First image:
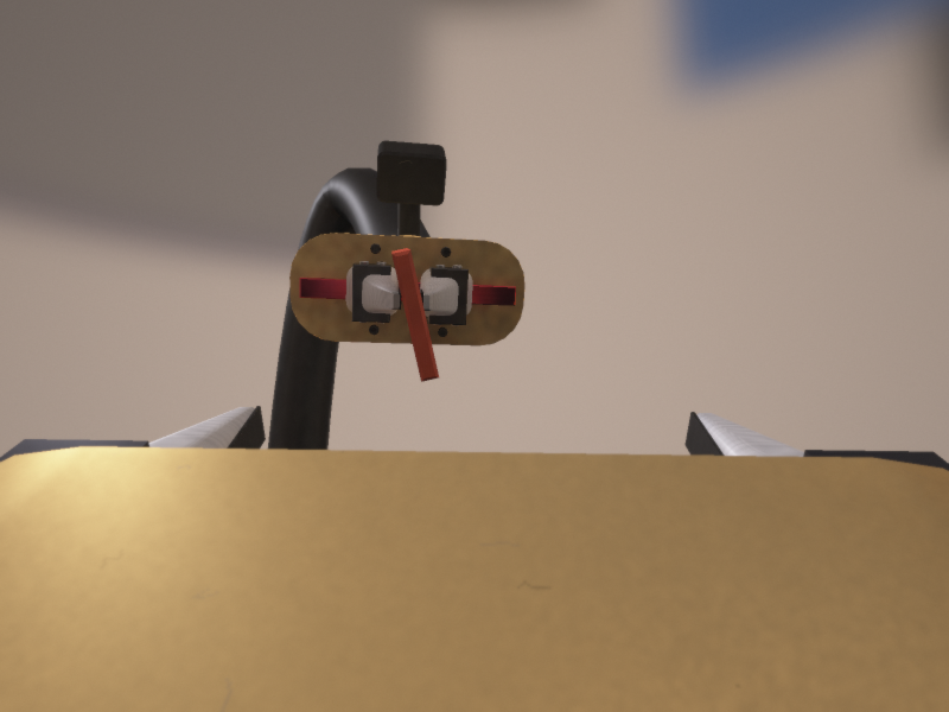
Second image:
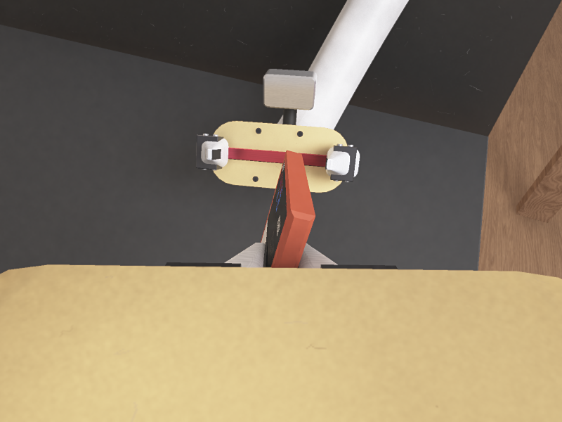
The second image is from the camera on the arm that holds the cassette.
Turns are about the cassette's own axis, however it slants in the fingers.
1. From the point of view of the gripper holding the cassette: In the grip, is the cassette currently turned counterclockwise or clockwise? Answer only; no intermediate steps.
clockwise
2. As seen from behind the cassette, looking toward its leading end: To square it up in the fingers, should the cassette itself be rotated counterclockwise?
yes
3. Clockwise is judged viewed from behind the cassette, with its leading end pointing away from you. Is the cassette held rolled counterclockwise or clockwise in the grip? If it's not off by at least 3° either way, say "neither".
clockwise
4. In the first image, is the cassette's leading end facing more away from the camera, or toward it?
toward
